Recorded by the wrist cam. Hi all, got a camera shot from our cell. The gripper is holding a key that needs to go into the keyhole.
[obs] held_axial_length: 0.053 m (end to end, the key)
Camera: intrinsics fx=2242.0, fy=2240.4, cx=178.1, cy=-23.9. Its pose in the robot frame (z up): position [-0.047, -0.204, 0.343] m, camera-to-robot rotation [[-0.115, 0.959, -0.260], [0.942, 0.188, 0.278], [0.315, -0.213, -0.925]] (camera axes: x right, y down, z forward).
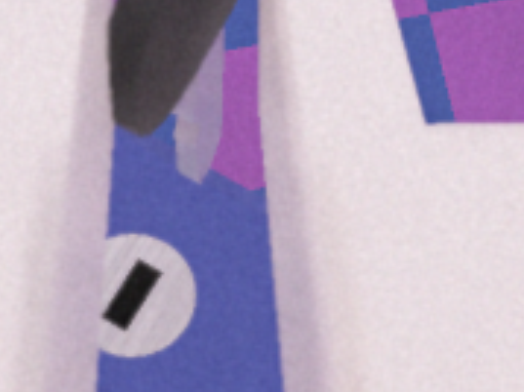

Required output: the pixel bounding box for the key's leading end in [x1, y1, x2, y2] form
[180, 156, 210, 183]
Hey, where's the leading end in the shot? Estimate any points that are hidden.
(195, 169)
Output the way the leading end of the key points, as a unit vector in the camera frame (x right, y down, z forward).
[0.01, 0.43, 0.90]
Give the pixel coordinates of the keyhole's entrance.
(131, 294)
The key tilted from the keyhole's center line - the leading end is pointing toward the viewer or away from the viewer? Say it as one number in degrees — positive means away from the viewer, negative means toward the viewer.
0
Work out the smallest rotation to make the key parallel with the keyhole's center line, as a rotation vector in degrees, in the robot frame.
[0, 0, 0]
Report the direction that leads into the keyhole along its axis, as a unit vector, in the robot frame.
[0.18, 0.34, -0.92]
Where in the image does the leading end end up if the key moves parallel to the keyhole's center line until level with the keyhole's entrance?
(195, 234)
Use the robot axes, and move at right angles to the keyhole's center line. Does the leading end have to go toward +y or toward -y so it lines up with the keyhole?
-y
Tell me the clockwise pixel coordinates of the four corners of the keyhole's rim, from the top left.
(137, 258), (163, 272), (125, 332), (100, 317)
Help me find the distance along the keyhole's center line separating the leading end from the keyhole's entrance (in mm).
17.3 mm
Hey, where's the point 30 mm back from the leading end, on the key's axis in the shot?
(194, 31)
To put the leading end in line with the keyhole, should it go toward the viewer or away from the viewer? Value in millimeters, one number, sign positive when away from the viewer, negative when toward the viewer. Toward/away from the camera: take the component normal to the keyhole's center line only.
-5.8
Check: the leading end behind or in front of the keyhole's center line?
behind
